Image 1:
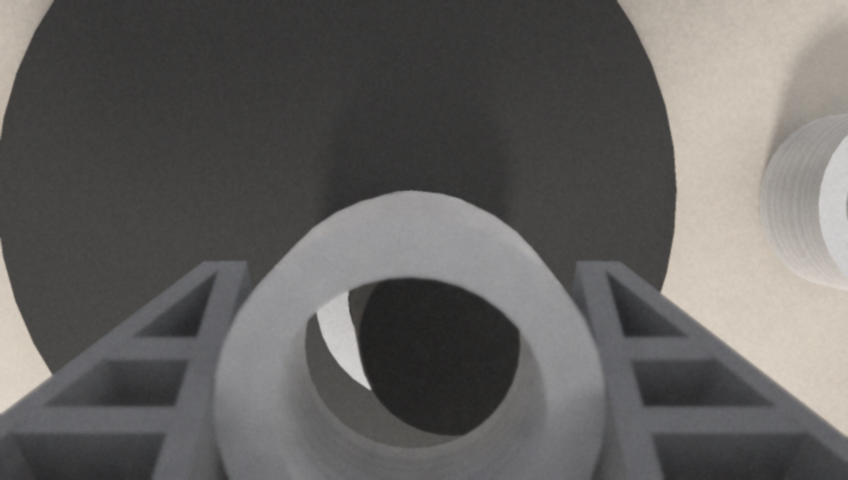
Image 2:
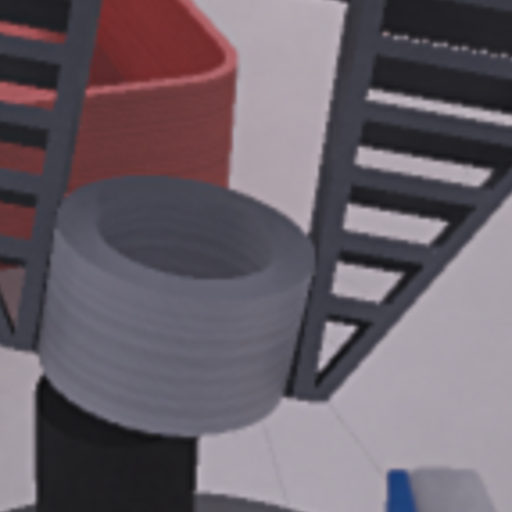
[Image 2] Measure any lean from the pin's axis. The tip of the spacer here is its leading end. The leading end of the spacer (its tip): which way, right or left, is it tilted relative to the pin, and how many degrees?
Left, 7°

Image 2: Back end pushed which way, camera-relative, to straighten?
Toward the camera.

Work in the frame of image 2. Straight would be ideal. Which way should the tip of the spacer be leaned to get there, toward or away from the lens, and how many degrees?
Away from the lens, 4°

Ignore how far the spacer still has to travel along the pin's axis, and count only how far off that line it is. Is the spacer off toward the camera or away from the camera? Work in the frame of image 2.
toward the camera

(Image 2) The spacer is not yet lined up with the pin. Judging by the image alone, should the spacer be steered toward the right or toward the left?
Toward the left
